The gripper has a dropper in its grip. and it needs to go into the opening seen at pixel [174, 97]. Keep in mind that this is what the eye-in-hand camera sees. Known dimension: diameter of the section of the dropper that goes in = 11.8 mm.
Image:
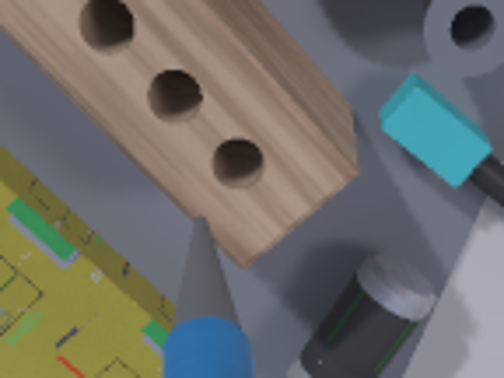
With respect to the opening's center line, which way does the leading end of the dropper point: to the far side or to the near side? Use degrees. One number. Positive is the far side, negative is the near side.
-6

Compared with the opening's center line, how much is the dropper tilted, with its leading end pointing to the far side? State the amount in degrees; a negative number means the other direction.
-6

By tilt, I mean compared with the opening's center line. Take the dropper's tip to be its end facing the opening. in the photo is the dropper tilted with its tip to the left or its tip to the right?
left

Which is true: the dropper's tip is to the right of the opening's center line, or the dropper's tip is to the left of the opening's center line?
Right

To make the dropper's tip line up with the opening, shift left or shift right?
Left

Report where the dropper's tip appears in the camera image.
x=201, y=221

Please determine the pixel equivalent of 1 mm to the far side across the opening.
4.5

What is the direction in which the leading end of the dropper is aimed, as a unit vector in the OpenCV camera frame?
[-0.04, -0.68, 0.73]

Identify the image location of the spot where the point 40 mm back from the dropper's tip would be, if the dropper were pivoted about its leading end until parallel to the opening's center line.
x=178, y=331

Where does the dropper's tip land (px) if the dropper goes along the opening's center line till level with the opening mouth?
x=223, y=107
